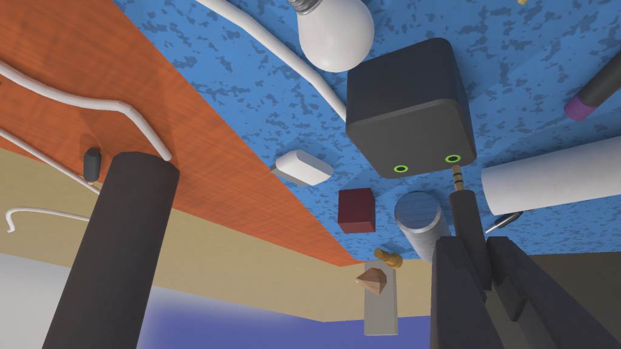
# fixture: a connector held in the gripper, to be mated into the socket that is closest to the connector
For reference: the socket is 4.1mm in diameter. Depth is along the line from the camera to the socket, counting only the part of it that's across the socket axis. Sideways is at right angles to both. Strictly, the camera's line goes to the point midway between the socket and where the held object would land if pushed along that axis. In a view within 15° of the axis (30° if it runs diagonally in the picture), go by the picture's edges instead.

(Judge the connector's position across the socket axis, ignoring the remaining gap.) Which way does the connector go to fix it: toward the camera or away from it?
Away from the camera, 2 mm.
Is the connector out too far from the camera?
No
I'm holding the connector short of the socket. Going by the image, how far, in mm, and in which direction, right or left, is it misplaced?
1 mm, right
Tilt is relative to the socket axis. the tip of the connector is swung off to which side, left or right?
left
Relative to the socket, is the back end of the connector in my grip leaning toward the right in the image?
Yes
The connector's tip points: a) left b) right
a
